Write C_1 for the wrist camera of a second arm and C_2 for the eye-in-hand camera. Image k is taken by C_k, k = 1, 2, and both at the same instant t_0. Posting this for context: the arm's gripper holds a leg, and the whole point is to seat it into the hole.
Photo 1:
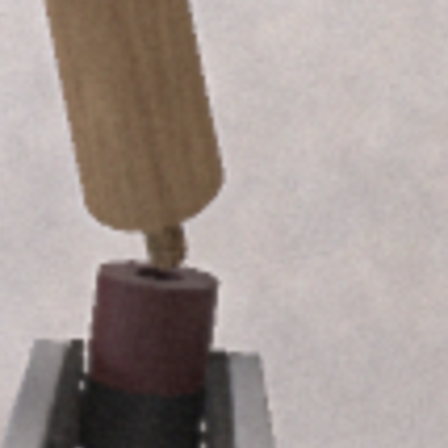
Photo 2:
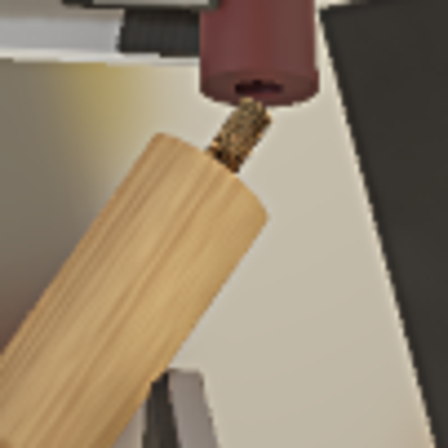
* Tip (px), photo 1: [168, 256]
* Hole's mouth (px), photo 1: [158, 274]
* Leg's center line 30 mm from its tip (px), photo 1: [133, 83]
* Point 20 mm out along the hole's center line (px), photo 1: [174, 137]
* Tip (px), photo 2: [257, 110]
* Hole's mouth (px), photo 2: [258, 89]
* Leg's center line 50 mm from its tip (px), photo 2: [54, 403]
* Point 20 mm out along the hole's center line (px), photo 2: [261, 224]
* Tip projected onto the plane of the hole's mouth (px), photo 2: [256, 92]
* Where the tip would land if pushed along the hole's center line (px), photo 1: [166, 276]

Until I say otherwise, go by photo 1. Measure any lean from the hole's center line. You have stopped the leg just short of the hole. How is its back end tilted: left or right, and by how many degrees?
Left, 15°

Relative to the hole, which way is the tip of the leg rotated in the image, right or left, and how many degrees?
Right, 15 degrees

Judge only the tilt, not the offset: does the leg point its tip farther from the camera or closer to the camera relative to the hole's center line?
Farther
